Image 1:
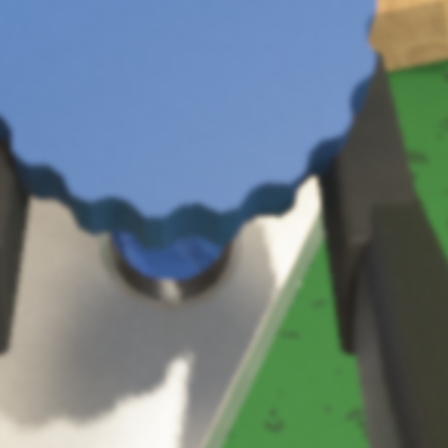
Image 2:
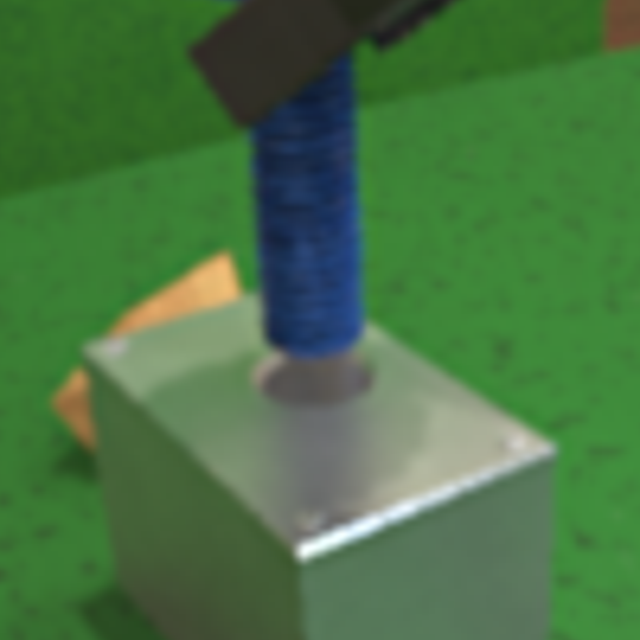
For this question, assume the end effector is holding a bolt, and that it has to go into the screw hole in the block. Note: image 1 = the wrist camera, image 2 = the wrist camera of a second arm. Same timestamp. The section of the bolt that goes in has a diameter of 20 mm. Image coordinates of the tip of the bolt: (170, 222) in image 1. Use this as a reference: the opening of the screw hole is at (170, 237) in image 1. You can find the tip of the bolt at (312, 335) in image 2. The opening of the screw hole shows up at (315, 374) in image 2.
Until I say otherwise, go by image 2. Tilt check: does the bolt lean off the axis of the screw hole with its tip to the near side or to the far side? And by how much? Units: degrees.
0°
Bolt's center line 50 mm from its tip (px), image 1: (170, 117)
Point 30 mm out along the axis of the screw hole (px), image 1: (170, 183)
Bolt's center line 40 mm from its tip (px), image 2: (302, 133)
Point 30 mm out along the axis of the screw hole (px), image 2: (308, 229)
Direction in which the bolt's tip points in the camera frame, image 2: [-0.01, 0.89, 0.46]
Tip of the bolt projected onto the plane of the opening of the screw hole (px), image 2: (314, 374)
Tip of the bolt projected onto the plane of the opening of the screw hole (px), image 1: (170, 237)
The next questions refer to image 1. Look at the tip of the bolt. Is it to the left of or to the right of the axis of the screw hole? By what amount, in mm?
0.0 mm
